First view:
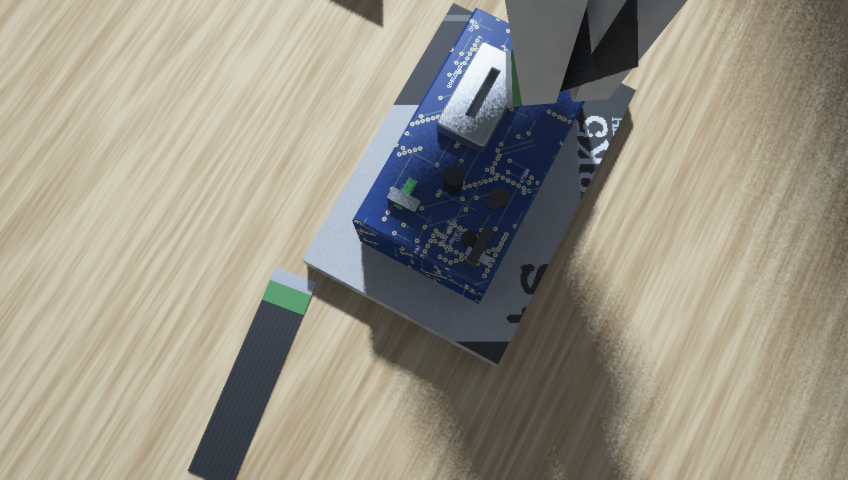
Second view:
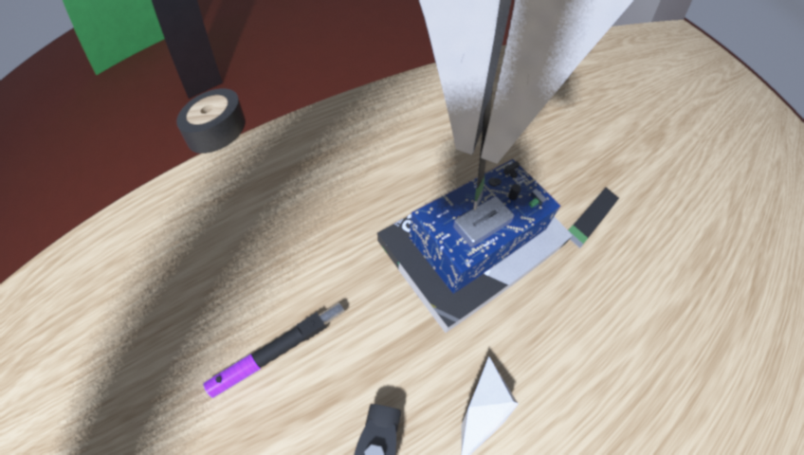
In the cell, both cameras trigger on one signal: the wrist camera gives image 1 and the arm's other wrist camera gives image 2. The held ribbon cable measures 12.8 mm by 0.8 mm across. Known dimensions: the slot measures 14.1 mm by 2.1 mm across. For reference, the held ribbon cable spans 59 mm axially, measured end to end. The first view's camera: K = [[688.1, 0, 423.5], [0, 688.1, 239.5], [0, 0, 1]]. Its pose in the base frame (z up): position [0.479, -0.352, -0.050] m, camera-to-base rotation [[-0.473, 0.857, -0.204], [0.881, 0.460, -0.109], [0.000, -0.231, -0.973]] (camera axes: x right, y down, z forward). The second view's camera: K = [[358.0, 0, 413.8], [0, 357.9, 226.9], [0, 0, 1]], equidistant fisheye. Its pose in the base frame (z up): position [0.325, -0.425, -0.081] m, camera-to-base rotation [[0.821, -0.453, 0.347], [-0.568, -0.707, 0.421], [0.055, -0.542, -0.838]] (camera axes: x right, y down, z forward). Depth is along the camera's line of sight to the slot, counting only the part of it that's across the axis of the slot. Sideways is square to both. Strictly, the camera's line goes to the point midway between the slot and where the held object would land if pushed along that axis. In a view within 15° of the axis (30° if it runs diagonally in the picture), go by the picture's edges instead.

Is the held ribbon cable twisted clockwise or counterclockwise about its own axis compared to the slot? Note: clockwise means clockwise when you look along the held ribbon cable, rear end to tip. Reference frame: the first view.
counterclockwise
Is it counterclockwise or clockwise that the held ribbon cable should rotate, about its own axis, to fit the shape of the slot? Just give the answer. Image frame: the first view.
clockwise
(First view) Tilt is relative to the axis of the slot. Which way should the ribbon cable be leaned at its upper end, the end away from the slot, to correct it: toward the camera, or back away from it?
Back away from it
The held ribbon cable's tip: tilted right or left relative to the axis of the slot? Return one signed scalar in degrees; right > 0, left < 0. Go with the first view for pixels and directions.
-15.9
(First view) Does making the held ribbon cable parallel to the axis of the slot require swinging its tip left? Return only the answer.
no
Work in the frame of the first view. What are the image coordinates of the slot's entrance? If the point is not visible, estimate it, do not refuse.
[483, 92]
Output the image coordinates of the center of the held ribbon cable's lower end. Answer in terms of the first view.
[507, 81]
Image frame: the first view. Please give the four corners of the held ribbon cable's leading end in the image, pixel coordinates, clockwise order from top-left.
[505, 53], [508, 53], [510, 108], [507, 108]
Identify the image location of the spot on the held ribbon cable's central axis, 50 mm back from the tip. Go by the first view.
[607, 37]
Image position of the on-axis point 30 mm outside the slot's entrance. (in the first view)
[495, 28]
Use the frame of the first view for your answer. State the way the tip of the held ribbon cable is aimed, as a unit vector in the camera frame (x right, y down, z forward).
[-0.21, -0.08, 0.97]
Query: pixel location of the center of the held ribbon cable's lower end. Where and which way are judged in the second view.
[478, 202]
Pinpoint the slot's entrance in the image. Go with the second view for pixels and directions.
[485, 217]
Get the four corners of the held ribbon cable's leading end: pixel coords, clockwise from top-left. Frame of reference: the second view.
[480, 195], [482, 195], [475, 209], [473, 209]
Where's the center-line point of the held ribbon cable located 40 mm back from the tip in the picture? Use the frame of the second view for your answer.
[487, 112]
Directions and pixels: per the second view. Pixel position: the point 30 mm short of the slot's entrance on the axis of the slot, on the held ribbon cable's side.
[502, 172]
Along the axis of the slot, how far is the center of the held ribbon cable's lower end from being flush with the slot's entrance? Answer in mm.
7.2 mm
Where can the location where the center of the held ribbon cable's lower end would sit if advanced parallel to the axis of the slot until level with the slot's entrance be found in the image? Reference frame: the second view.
[475, 211]
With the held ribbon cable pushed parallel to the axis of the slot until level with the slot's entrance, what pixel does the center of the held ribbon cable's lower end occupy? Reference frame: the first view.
[504, 94]
